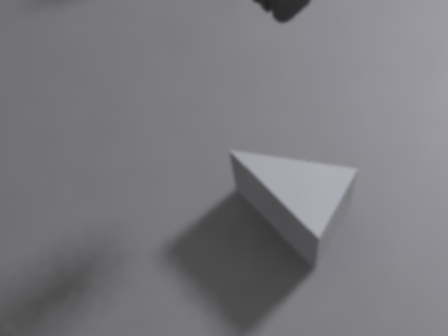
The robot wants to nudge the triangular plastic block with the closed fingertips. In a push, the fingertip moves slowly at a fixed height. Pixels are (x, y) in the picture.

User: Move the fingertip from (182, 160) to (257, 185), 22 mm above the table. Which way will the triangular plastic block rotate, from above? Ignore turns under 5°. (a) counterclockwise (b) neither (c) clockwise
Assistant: c
